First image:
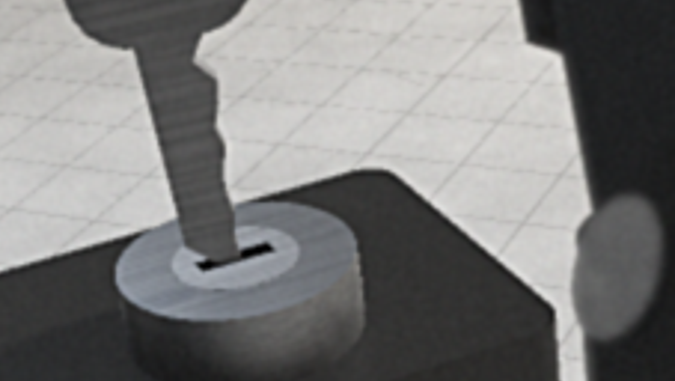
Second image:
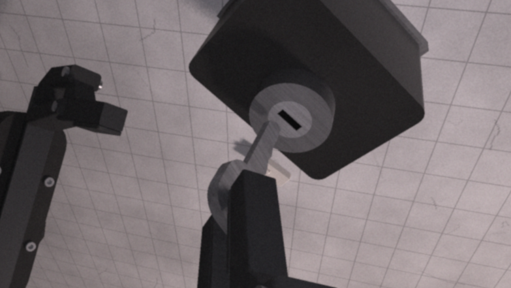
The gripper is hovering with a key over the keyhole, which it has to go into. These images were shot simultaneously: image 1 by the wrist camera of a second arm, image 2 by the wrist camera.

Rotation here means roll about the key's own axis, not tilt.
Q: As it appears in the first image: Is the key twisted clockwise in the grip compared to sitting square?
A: Yes

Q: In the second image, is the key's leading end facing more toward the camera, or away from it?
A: Away

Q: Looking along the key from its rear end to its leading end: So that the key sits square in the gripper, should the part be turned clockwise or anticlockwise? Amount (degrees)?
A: 31° anticlockwise

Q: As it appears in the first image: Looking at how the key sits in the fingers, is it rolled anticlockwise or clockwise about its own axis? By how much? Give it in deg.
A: 31° clockwise
